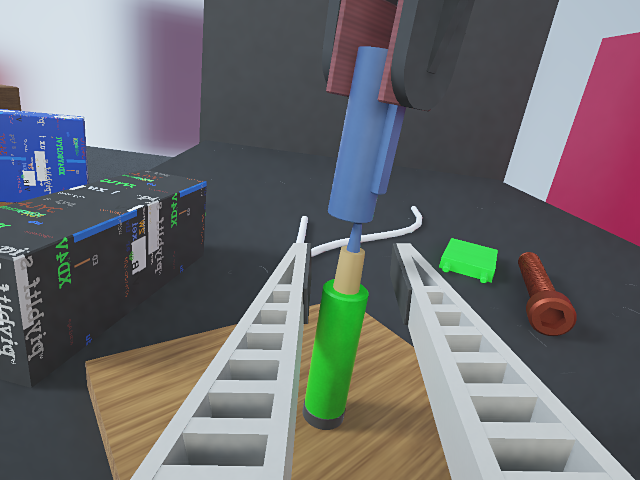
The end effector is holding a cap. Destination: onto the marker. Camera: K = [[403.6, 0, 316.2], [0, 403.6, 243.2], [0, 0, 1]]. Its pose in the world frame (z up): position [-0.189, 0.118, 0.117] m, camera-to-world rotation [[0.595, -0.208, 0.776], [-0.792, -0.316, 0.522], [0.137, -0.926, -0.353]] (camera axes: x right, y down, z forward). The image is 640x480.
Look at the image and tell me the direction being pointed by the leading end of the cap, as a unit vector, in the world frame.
[-0.03, 0.02, -1.00]

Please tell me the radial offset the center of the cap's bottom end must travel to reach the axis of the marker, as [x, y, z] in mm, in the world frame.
[4.1, -0.8, 0.0]

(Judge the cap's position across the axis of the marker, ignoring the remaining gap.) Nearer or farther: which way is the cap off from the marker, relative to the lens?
Nearer

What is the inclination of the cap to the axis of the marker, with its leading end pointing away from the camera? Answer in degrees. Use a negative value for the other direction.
-1

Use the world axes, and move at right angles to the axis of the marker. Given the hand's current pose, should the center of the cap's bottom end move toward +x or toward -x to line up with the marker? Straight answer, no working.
+x

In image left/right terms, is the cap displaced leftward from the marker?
Yes

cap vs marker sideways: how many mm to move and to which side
3 mm, right

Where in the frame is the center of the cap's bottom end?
(349, 215)

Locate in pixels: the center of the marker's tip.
(358, 223)

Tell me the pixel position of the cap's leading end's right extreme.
(372, 220)

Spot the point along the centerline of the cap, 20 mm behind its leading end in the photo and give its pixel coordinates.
(364, 143)

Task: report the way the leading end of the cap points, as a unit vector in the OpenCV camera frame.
[-0.17, 0.93, 0.34]

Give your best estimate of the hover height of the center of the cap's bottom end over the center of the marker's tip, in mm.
3

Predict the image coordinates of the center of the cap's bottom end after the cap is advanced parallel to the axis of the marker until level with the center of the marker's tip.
(348, 224)

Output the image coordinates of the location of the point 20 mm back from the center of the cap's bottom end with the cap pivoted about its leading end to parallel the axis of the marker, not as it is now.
(362, 143)

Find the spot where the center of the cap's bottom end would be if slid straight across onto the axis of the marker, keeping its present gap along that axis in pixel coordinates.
(359, 214)

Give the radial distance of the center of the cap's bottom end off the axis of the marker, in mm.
4
